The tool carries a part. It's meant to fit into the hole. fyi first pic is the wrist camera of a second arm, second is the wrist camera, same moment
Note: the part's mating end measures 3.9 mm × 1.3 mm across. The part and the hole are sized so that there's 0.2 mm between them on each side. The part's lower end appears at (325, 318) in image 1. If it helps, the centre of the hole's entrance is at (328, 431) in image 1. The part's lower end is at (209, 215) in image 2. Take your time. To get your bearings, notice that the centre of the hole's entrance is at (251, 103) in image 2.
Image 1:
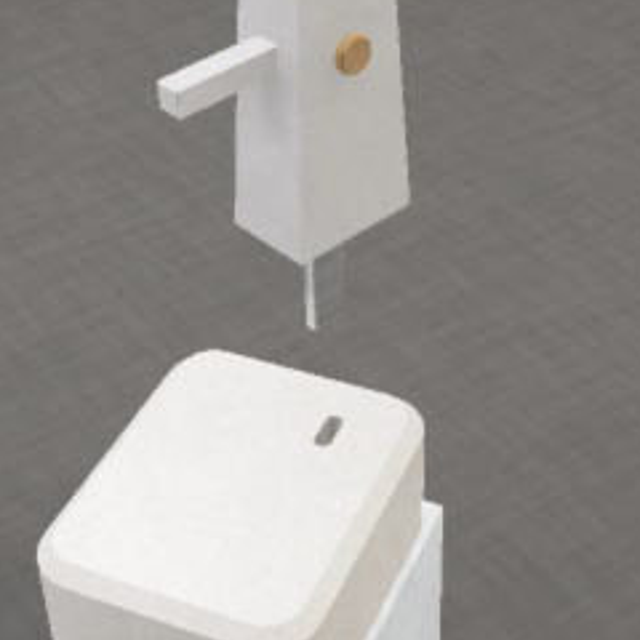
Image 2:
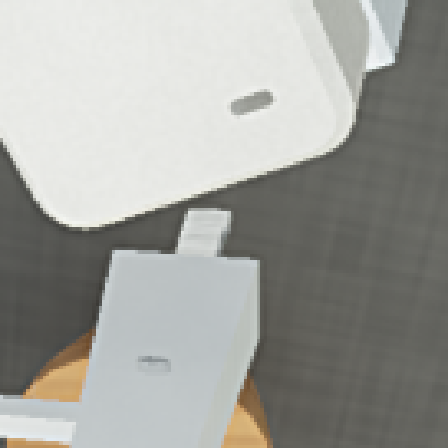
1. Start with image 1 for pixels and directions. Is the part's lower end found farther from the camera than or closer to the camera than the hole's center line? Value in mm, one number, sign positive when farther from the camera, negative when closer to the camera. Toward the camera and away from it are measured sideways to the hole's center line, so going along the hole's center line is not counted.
-2.0
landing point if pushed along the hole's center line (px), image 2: (237, 117)
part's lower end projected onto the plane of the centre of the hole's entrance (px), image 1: (330, 446)
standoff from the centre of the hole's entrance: 14.9 mm
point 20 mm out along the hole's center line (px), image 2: (213, 236)
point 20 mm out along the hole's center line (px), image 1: (322, 256)

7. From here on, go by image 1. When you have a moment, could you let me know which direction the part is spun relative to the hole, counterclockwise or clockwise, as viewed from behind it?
Clockwise
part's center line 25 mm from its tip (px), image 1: (318, 62)

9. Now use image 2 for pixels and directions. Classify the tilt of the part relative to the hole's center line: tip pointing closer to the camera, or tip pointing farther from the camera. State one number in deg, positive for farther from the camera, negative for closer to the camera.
-1
